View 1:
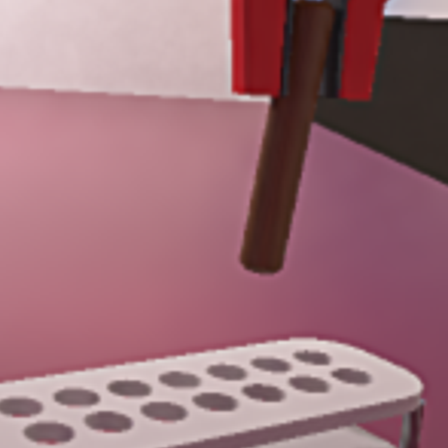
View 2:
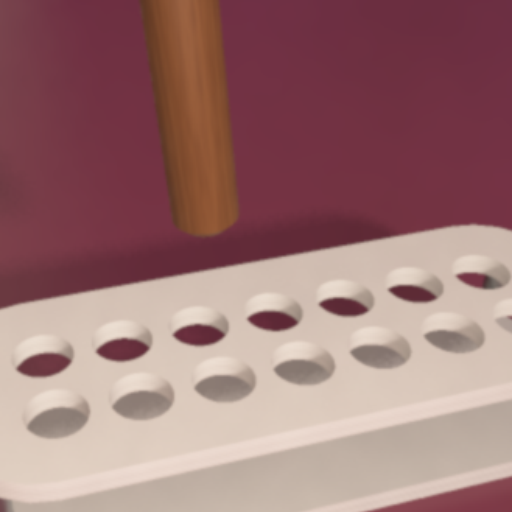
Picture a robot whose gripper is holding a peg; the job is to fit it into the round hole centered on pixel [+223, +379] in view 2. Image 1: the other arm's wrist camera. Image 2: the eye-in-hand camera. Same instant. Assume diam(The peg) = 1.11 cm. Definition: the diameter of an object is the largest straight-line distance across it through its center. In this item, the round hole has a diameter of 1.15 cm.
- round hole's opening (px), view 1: (227, 372)
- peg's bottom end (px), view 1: (259, 270)
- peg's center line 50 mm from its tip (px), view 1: (299, 69)
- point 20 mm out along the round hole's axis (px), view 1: (234, 298)
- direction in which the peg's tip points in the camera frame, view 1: [-0.16, 0.97, 0.17]
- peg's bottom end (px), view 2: (206, 223)
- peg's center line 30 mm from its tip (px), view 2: (185, 54)
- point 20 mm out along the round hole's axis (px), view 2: (226, 290)
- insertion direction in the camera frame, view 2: [0.02, 0.81, 0.59]
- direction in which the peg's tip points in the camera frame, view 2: [0.13, 0.80, 0.58]
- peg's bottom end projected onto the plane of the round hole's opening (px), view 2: (204, 354)
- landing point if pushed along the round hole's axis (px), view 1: (248, 381)
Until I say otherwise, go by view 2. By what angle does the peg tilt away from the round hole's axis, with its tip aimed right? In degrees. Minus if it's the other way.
6
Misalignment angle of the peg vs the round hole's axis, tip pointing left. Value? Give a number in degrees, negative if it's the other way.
-6
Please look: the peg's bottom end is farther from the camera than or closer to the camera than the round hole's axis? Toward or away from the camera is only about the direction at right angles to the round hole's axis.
farther
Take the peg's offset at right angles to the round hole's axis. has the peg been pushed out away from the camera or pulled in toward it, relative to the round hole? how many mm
pushed out away from the camera, 6.3 mm
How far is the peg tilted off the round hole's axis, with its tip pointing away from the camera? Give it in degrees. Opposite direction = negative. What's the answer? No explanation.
1
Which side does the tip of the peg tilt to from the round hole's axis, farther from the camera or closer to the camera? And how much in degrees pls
farther, 1 degree
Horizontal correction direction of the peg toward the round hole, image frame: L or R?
R
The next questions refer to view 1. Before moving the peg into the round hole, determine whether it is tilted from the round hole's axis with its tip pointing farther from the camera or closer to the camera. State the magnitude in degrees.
closer, 3 degrees
